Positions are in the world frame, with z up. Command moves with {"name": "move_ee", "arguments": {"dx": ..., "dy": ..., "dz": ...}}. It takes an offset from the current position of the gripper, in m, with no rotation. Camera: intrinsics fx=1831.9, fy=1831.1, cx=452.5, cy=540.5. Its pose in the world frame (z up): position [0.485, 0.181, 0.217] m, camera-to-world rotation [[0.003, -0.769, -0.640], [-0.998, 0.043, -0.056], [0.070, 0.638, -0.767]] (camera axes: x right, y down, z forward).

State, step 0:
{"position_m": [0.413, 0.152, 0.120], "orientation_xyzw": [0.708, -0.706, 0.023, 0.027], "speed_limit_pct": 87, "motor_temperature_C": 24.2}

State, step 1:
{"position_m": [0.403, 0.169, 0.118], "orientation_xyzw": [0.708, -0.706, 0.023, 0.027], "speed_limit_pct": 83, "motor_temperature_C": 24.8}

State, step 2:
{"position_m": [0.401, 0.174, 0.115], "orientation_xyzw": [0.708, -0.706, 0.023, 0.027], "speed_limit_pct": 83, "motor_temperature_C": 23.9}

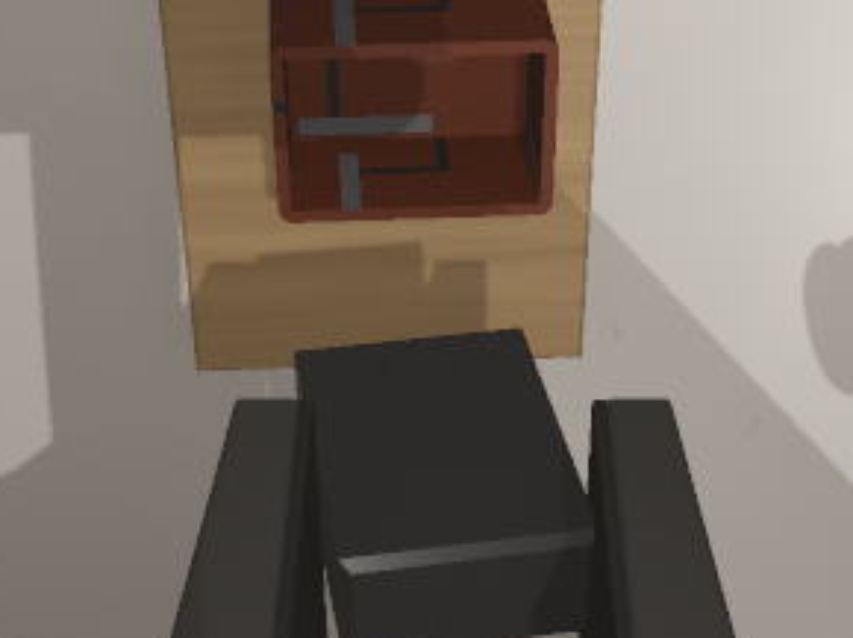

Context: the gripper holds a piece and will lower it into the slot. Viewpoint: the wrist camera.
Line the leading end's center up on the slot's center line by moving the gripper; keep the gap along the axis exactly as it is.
{"name": "move_ee", "arguments": {"dx": 0.003, "dy": -0.003, "dz": 0.000}}
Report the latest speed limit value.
83%
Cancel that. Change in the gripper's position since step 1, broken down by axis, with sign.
[-0.002, 0.005, -0.003]
